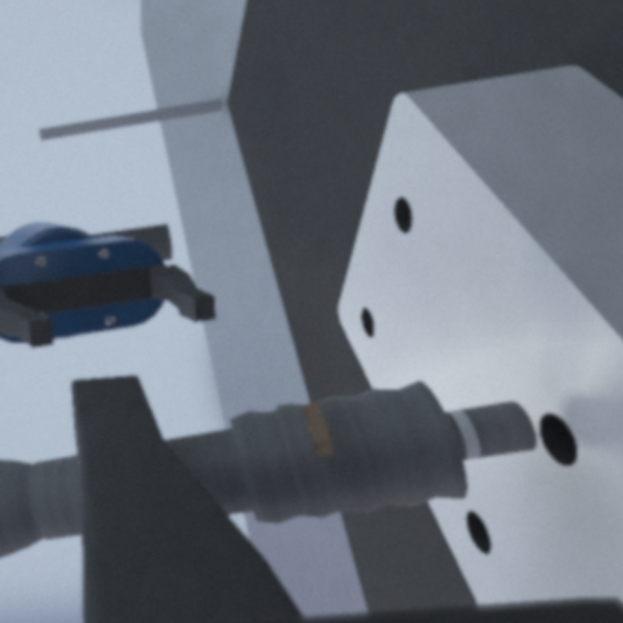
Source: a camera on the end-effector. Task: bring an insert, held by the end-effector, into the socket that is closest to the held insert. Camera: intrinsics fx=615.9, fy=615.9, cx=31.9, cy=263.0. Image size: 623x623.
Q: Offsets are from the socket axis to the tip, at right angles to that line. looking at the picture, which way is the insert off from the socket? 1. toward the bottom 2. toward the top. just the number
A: 2
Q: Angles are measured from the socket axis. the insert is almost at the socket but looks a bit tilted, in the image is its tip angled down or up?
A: its tip is angled up.
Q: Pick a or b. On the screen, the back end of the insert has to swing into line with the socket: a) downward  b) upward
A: b
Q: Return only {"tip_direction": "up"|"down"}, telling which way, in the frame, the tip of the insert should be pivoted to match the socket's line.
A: {"tip_direction": "down"}
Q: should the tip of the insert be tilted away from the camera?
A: yes
